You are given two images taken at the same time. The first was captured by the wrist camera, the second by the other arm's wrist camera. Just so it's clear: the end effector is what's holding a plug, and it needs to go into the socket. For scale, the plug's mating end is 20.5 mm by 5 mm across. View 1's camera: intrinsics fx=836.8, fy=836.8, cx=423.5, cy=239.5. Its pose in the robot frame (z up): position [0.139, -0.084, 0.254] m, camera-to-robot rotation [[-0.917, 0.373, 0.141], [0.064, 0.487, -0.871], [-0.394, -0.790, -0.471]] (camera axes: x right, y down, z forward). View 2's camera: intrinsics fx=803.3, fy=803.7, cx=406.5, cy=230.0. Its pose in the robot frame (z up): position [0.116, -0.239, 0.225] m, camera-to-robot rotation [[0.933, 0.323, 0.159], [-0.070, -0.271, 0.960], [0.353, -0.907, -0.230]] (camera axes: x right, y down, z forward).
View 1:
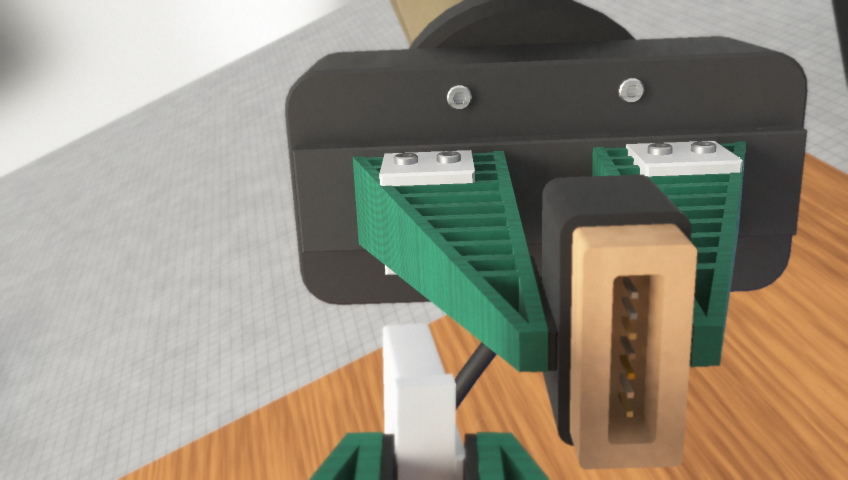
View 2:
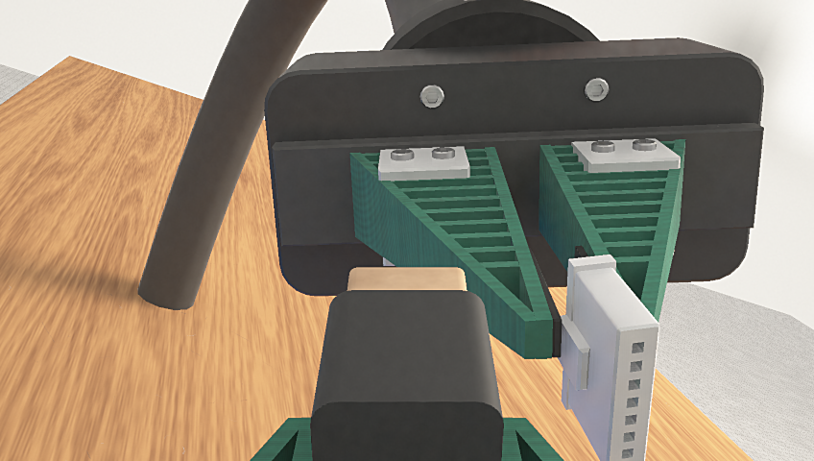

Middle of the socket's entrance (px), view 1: (635, 362)
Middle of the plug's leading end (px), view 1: (406, 405)
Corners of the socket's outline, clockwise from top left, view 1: (613, 275), (665, 273), (655, 443), (607, 444)
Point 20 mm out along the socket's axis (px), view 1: (685, 466)
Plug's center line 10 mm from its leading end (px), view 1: (418, 455)
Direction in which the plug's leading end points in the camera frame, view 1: [-0.15, -0.33, 0.93]
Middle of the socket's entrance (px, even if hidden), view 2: (407, 375)
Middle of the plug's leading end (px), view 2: (632, 402)
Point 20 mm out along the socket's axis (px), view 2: (407, 285)
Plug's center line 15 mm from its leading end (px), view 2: (585, 332)
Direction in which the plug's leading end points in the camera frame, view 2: [0.16, 0.42, -0.89]
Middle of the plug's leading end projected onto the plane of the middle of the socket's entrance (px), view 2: (633, 405)
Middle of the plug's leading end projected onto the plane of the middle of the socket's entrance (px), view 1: (406, 402)
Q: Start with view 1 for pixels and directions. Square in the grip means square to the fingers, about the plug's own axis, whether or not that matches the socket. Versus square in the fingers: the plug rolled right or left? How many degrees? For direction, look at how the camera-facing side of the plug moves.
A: Right, 0.1 degrees
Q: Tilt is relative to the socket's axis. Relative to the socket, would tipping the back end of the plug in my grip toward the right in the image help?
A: No
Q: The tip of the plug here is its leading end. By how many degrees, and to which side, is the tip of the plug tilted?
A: 8.8° to the left
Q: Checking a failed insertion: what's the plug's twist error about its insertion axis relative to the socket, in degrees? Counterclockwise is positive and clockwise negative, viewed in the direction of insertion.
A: -2.4°
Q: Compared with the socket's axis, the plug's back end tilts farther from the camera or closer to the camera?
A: Farther
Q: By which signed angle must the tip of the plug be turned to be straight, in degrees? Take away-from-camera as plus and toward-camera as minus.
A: +2.4°
